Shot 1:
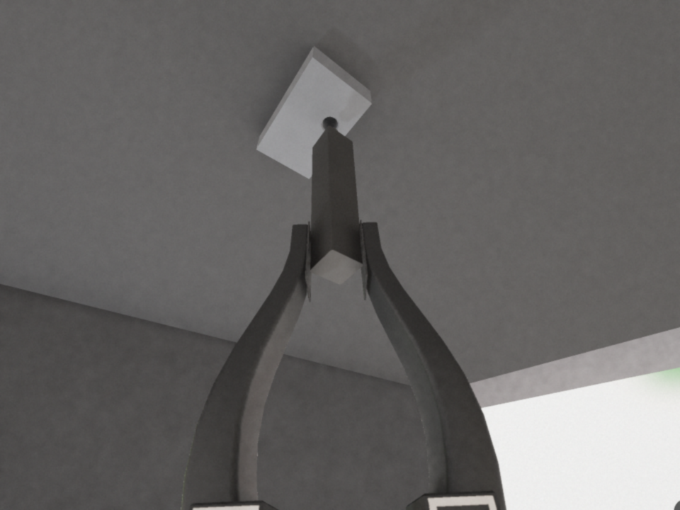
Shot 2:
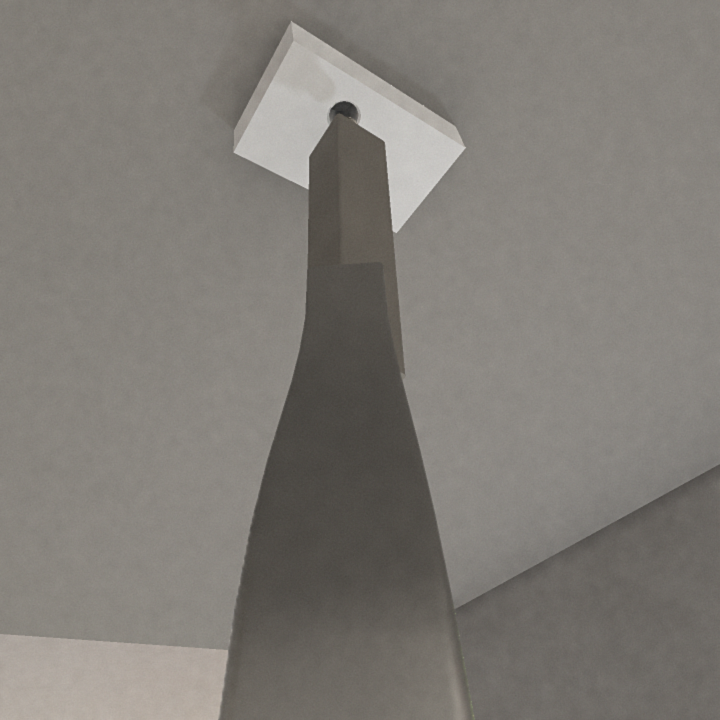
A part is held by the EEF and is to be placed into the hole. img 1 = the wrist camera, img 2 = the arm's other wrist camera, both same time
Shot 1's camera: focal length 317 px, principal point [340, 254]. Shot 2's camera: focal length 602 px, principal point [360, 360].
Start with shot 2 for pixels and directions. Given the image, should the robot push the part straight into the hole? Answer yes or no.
No. Tilt the part's rear end 5° right and 2° away from the camera, pivoting on its tip. Shift the part 0.16 cm away from the camera. Then guide it straight in.
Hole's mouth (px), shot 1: [330, 124]
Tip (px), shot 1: [332, 133]
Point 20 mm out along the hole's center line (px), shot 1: [329, 140]
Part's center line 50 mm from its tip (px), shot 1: [333, 172]
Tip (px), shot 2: [346, 128]
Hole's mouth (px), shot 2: [343, 116]
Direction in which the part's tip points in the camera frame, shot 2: [-0.03, -0.73, 0.68]
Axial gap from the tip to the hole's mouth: 1.24 cm
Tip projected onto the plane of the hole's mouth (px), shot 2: [342, 112]
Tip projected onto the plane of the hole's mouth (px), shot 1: [332, 124]
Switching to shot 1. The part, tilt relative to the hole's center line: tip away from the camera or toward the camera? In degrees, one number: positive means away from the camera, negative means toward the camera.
5
